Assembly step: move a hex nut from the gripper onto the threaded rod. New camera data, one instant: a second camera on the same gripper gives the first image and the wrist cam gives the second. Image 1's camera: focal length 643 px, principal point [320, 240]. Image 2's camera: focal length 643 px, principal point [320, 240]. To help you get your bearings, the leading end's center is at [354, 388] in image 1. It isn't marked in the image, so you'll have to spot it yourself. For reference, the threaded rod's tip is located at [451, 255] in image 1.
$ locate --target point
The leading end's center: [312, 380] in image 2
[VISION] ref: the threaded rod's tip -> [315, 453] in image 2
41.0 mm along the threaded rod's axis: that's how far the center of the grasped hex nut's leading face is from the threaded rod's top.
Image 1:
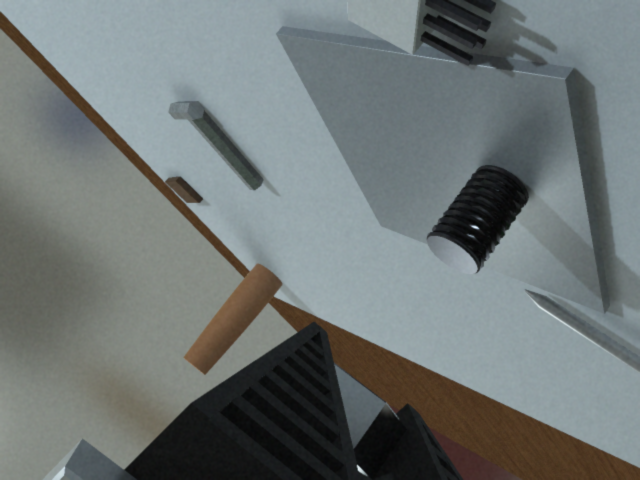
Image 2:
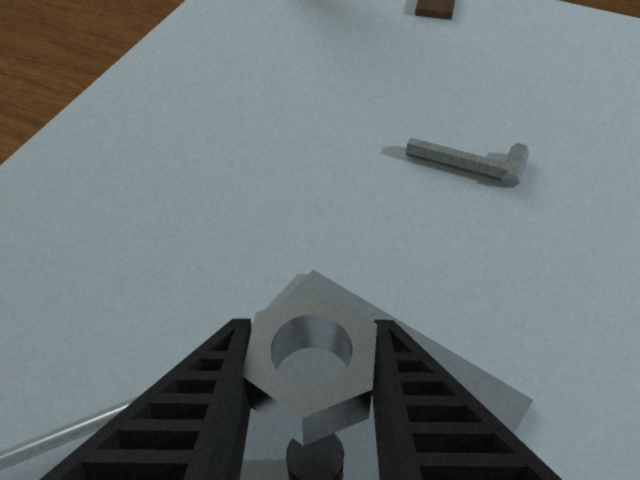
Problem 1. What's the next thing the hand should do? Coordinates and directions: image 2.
It's lined up and straight, so guide it straight on.
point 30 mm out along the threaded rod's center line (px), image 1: [382, 351]
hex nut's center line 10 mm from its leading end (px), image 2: [311, 358]
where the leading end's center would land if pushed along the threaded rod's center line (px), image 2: [315, 452]
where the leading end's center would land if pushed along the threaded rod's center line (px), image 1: [451, 255]
